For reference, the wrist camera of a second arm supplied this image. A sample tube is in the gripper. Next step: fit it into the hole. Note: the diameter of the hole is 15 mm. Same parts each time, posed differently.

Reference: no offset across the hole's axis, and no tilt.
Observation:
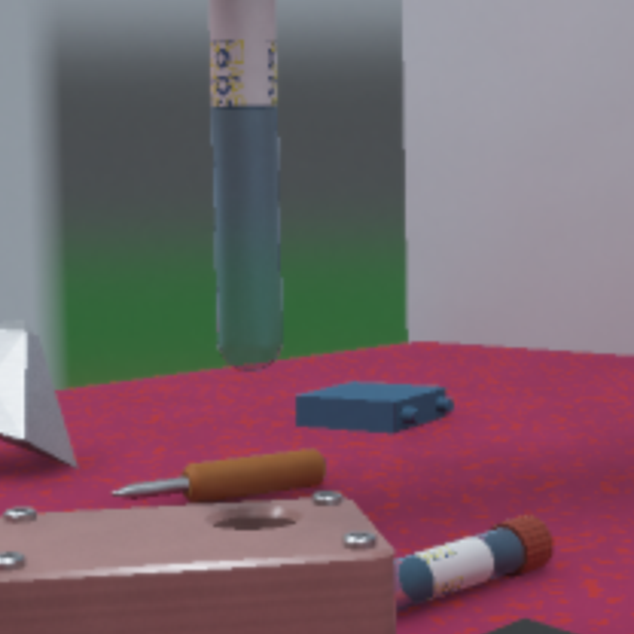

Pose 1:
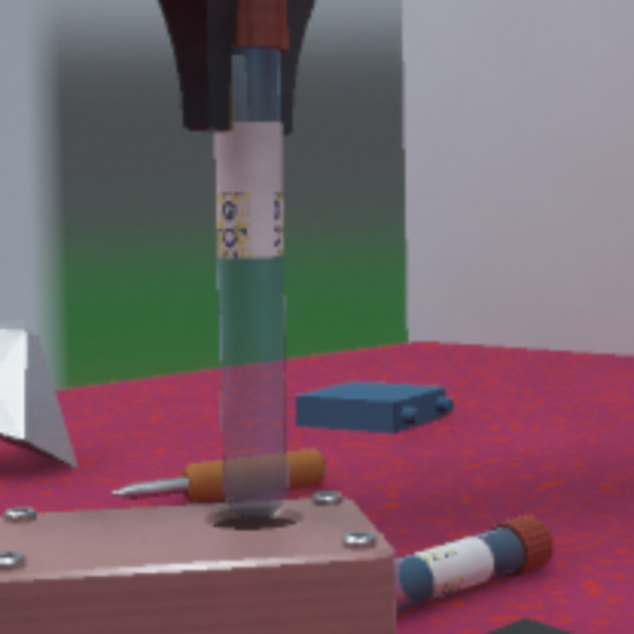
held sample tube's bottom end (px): (255, 517)
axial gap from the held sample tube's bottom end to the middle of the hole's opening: 0 mm

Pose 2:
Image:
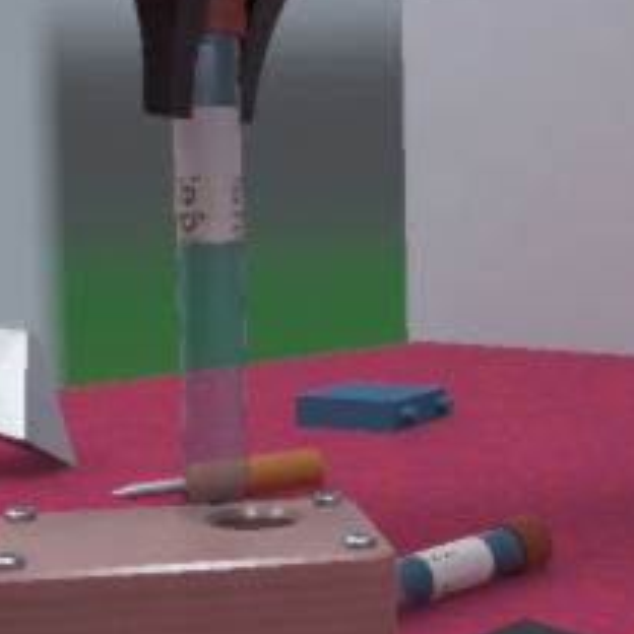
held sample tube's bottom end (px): (216, 504)
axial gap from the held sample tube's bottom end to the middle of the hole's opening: 3 mm

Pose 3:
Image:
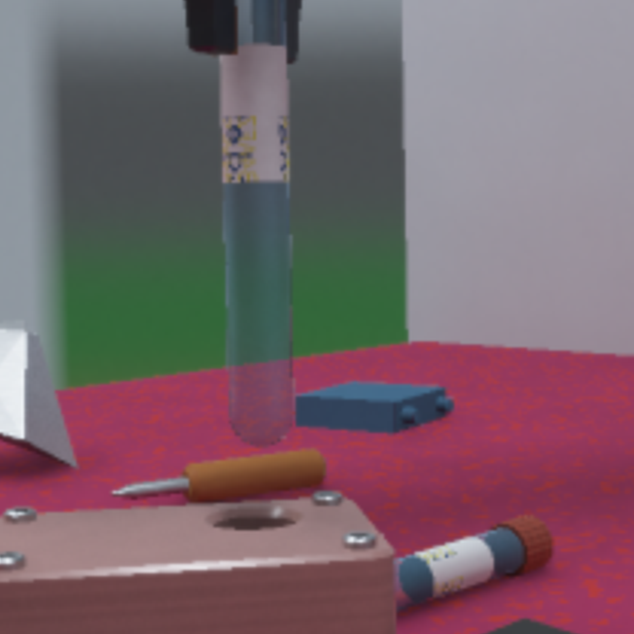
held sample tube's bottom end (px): (262, 445)
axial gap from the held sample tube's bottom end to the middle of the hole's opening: 13 mm

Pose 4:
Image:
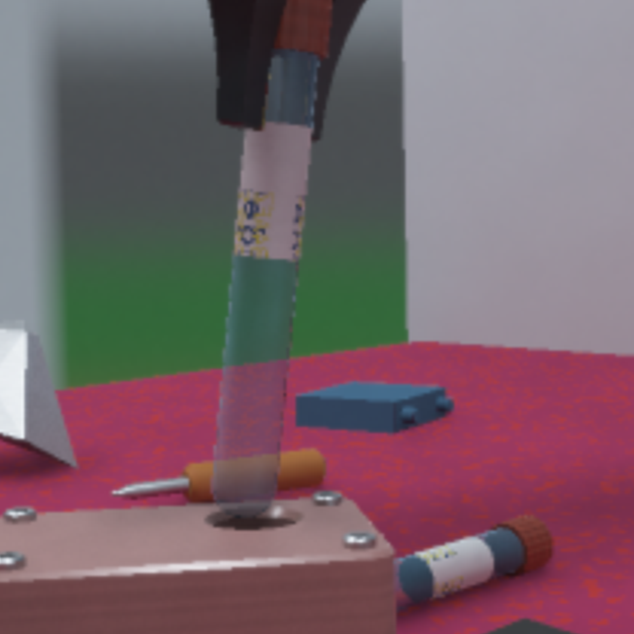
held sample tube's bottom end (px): (241, 517)
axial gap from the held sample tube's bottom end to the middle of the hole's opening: 0 mm

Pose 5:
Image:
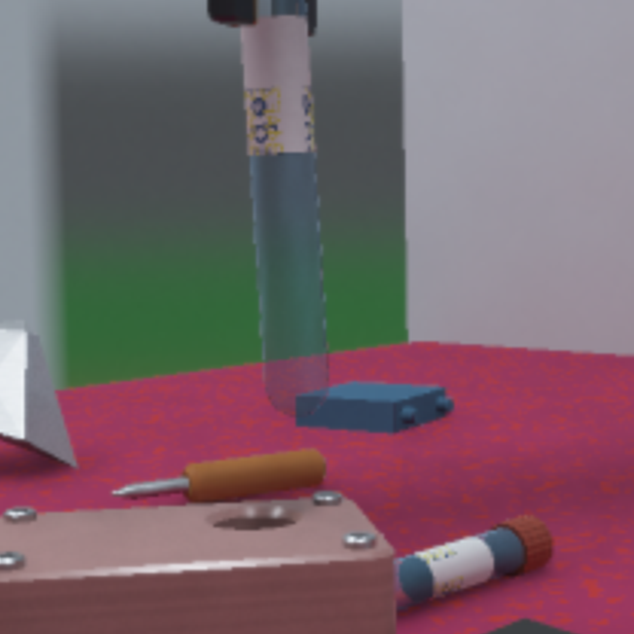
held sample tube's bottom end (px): (299, 415)
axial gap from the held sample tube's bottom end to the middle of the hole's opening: 18 mm

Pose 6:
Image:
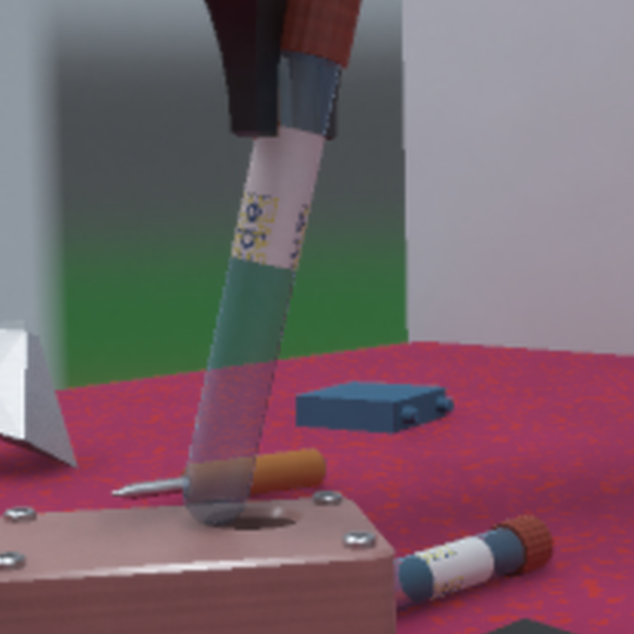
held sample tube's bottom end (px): (208, 523)
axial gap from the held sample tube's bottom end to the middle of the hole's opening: 0 mm

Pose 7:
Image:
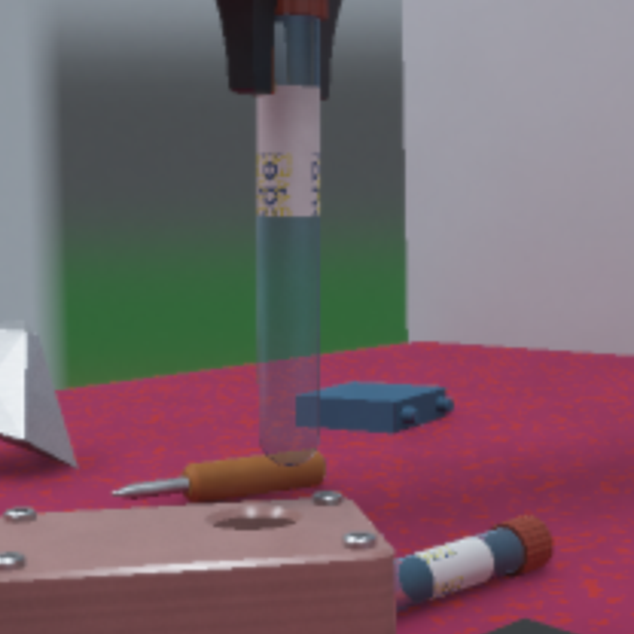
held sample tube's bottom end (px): (289, 465)
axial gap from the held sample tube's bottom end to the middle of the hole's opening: 7 mm
